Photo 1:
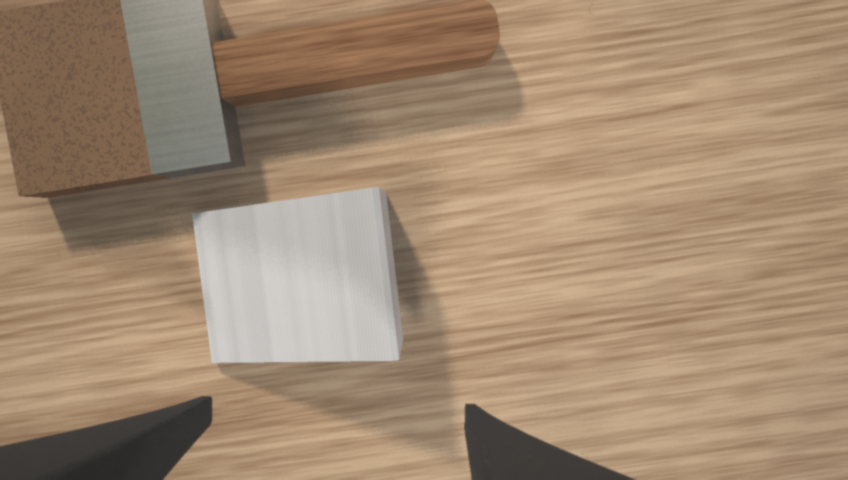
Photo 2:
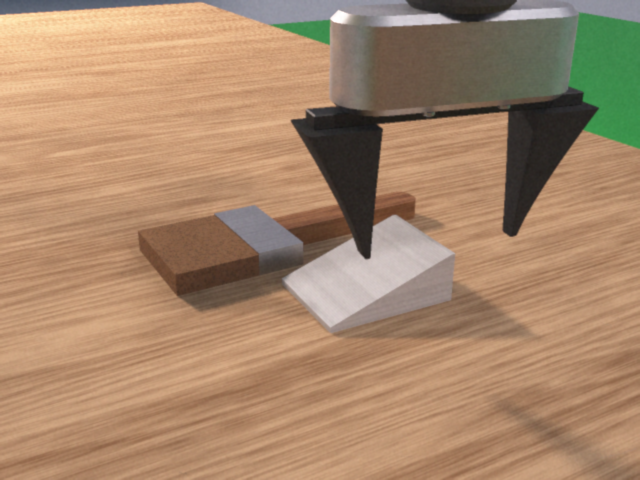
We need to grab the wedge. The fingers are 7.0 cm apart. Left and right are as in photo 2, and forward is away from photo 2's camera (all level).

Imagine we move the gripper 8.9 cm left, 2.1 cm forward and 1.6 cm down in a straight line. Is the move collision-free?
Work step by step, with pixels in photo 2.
Path of the gripper's tip: (439, 244) to (246, 255)
Height above the table: 3.8 cm to 2.1 cm
Nothing is in the way.
Answer: Yes
